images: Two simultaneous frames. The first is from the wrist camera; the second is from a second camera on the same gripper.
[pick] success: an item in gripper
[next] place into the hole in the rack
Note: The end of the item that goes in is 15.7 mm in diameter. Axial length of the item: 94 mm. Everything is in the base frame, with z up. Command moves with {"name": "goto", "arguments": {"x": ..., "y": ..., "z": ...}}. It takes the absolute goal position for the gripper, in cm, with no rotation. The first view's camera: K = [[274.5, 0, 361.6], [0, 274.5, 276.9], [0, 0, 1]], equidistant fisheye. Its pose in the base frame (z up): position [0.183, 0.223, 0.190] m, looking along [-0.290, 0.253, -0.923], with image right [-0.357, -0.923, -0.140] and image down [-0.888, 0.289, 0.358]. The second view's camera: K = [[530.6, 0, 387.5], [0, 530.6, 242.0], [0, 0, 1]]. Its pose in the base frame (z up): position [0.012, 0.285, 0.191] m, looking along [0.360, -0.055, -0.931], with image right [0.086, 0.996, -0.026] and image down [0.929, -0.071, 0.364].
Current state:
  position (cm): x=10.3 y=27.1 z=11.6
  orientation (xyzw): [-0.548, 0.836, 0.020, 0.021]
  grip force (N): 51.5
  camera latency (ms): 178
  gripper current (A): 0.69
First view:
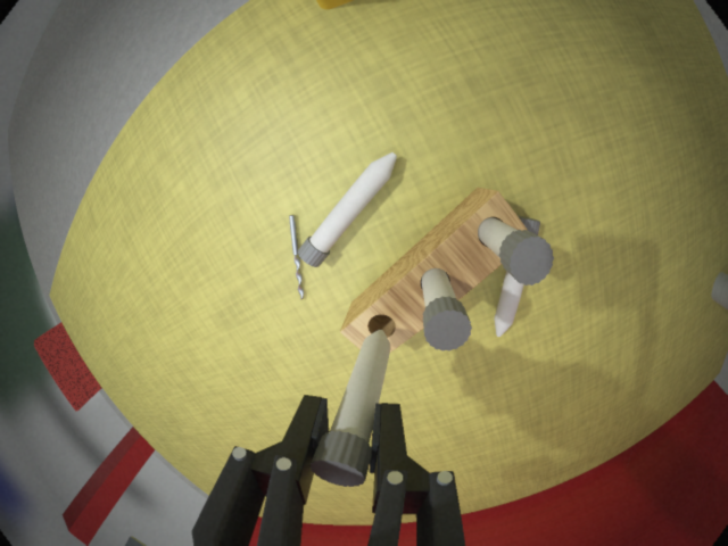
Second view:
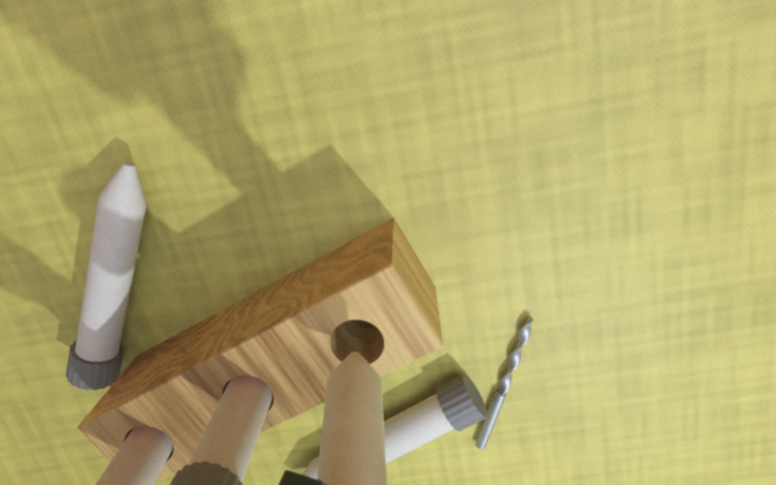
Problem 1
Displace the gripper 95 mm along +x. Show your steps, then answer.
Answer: Now at x=10.3 y=27.1 z=11.6
Move by x=9.5 y=0.0 z=0.0
x: 10.3 + 9.5 = 19.8
y: 27.1 + 0.0 = 27.1
z: 11.6 + 0.0 = 11.6
Answer: {"name": "goto", "arguments": {"x": 19.8, "y": 27.1, "z": 11.6}}

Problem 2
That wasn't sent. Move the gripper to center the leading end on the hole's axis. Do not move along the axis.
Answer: {"name": "goto", "arguments": {"x": 10.3, "y": 27.1, "z": 11.6}}
